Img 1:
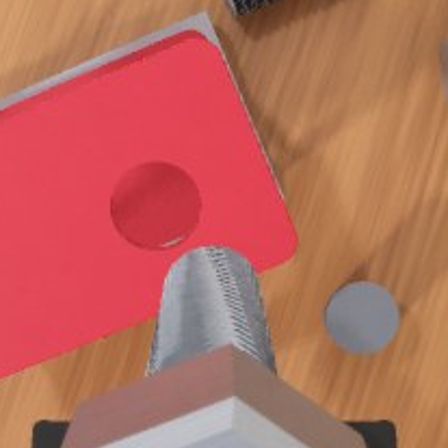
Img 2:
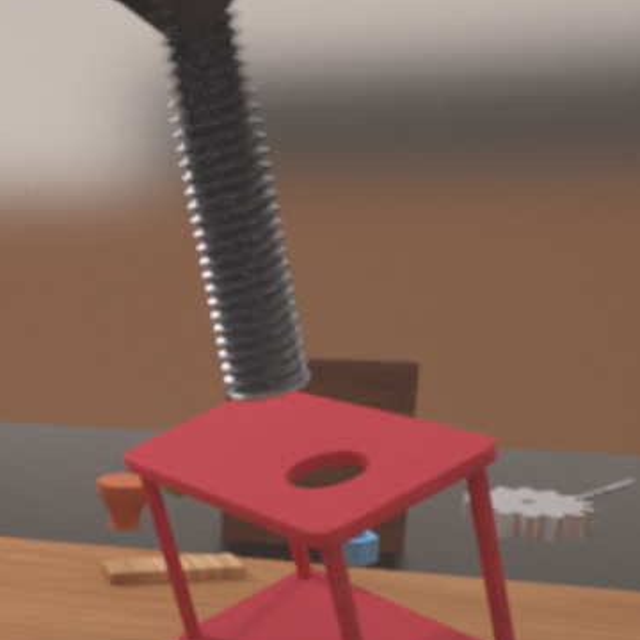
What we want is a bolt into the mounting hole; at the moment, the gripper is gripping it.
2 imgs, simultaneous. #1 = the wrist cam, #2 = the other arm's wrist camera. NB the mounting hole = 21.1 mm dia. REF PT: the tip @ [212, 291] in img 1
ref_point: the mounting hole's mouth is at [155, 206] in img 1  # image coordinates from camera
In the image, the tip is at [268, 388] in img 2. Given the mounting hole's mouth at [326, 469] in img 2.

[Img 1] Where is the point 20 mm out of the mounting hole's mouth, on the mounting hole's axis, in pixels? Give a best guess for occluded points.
[155, 226]
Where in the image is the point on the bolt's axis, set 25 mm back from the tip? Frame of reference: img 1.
[211, 324]
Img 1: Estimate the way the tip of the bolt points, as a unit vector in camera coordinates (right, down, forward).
[0.00, -0.10, 0.99]
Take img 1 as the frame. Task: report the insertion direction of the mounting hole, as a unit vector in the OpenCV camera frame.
[-0.05, -0.15, 0.99]
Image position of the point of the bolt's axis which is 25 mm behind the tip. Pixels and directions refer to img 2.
[248, 285]
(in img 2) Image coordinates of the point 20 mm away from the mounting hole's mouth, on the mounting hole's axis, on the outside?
[310, 397]
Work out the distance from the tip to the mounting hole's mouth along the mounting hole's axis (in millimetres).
30 mm
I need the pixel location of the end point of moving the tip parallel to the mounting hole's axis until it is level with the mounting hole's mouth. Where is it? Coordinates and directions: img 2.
[295, 499]
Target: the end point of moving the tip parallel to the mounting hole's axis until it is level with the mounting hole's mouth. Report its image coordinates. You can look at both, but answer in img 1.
[206, 254]
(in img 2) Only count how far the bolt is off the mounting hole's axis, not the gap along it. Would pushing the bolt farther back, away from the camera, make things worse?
No
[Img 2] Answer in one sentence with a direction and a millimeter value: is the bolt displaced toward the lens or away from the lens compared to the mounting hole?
It is displaced 13 mm toward the lens.
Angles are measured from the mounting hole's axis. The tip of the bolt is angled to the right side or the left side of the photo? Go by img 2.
It is angled to the left side.
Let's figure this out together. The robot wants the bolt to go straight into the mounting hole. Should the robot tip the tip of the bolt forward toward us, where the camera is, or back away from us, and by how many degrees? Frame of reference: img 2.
Back away from us, 3 degrees.
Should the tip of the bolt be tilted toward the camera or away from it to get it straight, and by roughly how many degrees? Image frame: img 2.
Away from the camera, 3°
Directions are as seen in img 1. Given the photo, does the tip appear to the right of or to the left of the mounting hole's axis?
right
